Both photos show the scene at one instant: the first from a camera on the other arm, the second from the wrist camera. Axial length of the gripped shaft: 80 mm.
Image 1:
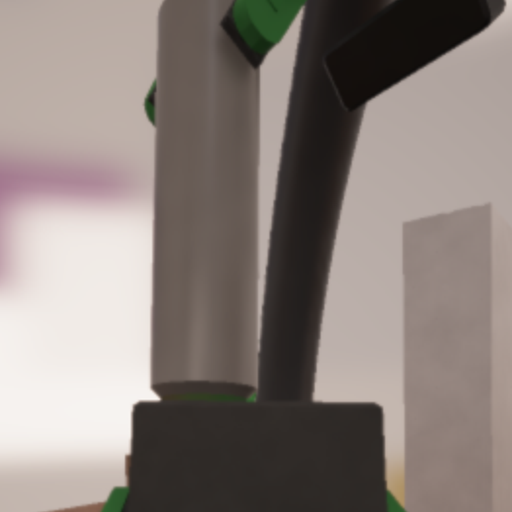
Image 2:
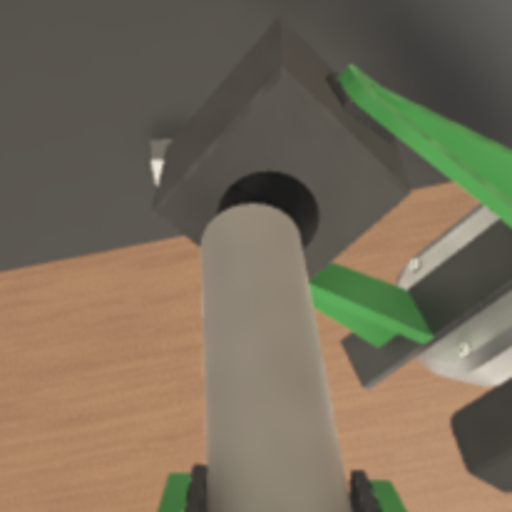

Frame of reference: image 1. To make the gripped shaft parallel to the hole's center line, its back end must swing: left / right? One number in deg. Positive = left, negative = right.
+0.3
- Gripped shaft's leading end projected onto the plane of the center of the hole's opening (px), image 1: [202, 420]
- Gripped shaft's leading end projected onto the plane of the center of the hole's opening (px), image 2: [250, 232]
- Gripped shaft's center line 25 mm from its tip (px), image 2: [258, 319]
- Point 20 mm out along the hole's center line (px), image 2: [268, 271]
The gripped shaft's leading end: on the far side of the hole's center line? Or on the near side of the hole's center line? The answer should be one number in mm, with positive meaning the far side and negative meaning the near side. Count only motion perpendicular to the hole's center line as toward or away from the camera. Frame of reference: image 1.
+0.6
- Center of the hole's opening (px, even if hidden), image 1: [228, 420]
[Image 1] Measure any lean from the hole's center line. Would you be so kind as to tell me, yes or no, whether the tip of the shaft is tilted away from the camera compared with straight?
Yes
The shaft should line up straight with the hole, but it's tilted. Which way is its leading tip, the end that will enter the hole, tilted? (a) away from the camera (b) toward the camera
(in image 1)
a
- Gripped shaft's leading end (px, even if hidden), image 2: [250, 242]
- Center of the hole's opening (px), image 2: [267, 219]
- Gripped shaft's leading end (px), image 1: [203, 399]
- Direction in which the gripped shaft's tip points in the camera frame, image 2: [-0.06, -0.73, 0.68]
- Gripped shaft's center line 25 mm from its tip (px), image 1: [205, 274]
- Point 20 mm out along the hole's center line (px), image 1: [228, 321]
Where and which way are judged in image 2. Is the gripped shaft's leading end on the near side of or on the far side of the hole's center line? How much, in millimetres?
3.3 mm to the far side
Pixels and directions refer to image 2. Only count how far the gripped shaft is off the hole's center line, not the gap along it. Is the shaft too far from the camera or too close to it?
Too far from the camera, by 3.3 mm.
